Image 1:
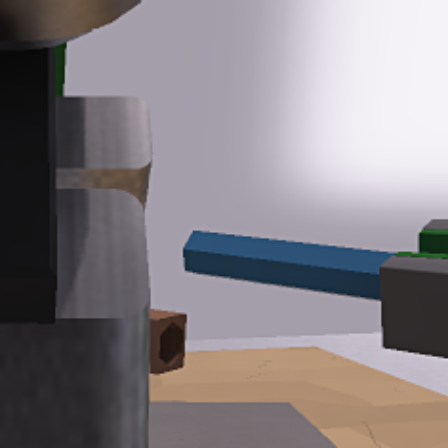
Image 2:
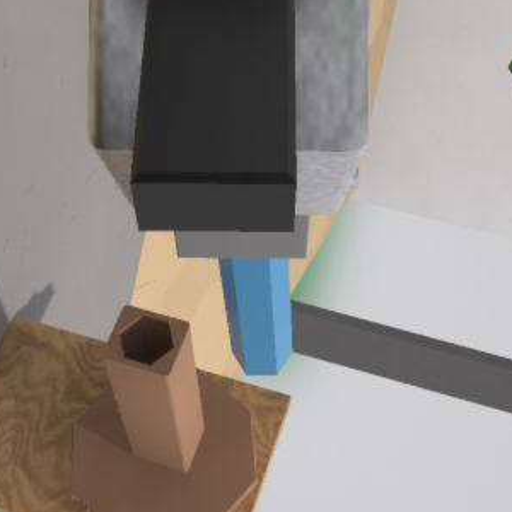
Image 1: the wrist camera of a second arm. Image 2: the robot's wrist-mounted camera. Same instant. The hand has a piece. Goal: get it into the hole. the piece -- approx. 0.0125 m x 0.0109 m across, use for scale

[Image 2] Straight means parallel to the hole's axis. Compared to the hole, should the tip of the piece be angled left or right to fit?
Left.
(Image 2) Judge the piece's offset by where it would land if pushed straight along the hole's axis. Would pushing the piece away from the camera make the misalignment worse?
No
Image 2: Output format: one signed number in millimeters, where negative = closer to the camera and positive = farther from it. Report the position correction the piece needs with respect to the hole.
10.1
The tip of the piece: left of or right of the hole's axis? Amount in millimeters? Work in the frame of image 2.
right, 24.1 mm
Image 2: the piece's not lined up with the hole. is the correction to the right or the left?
to the left
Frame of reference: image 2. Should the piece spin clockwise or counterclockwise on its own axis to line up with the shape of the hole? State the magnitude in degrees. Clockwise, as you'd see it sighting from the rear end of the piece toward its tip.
clockwise, 17.3 degrees
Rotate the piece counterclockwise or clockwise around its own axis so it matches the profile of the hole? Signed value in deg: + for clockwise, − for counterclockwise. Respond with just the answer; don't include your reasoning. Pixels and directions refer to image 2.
17.3
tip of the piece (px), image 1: [195, 252]
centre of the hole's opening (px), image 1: [171, 343]
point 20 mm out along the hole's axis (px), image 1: [235, 354]
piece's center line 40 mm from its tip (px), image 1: [339, 271]
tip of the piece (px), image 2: [262, 352]
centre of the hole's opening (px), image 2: [146, 339]
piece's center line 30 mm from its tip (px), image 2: [254, 272]
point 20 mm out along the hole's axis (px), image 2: [135, 291]
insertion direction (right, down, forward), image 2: [0.04, 0.51, 0.86]
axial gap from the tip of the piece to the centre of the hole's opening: 6.8 mm
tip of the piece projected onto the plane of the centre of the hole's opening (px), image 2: [262, 367]
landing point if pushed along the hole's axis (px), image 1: [173, 250]
